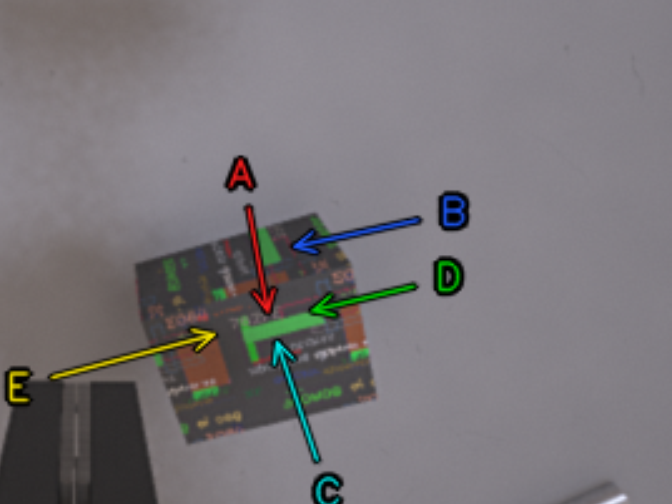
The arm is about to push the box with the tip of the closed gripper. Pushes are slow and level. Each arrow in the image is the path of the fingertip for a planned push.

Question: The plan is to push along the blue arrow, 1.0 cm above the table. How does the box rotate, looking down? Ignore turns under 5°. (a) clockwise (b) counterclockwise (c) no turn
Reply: b

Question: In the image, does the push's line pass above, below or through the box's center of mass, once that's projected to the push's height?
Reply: Above it

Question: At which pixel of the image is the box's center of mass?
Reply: [251, 329]

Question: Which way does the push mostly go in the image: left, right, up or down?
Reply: left
